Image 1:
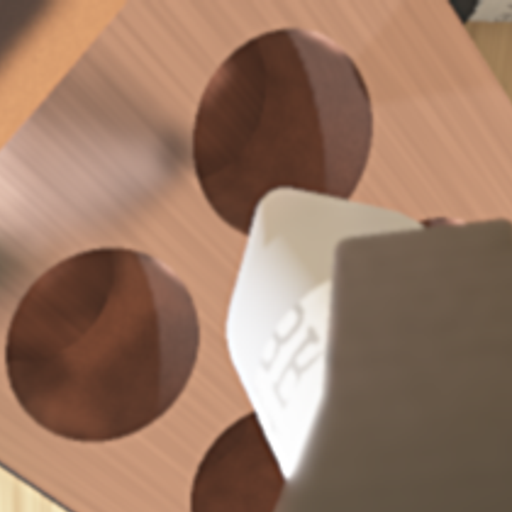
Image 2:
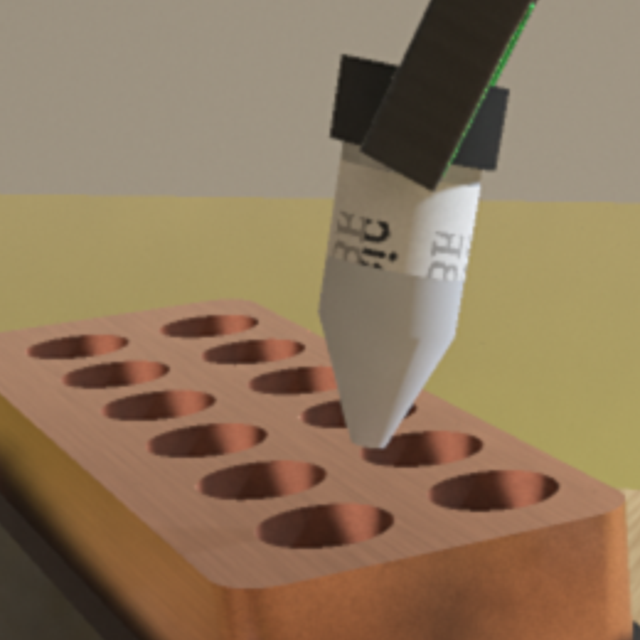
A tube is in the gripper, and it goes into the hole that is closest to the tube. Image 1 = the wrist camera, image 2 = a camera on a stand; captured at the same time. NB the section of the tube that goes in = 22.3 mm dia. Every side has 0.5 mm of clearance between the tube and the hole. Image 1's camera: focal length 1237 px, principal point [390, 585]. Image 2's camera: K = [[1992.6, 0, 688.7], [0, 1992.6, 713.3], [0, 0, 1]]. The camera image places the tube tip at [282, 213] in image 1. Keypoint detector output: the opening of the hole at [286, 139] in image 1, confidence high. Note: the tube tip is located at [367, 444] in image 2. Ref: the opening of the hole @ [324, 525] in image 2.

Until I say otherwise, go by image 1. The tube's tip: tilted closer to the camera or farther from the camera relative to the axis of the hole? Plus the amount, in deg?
Farther, 5 deg

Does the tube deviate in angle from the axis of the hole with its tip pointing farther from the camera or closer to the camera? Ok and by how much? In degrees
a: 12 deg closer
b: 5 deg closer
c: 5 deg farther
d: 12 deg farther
c

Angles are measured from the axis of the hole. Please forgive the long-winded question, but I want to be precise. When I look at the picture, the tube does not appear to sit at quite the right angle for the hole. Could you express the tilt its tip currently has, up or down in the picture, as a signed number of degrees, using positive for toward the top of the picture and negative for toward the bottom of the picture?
+15°

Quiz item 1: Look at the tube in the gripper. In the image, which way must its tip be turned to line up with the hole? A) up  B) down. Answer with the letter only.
B

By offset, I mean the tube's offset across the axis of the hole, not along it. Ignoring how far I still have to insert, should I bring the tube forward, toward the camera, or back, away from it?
I should bring it back.

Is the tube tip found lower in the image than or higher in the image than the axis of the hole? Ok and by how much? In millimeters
Lower, 7.1 mm

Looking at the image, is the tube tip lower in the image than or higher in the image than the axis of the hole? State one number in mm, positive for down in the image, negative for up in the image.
7.1
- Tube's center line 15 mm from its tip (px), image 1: [326, 288]
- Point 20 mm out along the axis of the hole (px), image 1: [380, 186]
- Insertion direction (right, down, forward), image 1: [-0.54, -0.49, 0.69]
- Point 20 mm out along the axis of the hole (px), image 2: [311, 409]
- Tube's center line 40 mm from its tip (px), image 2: [406, 200]
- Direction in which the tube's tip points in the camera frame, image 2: [-0.20, 0.94, 0.27]
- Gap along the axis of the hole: 13.1 mm
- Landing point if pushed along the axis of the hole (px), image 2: [375, 519]
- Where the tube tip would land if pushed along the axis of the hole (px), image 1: [226, 180]
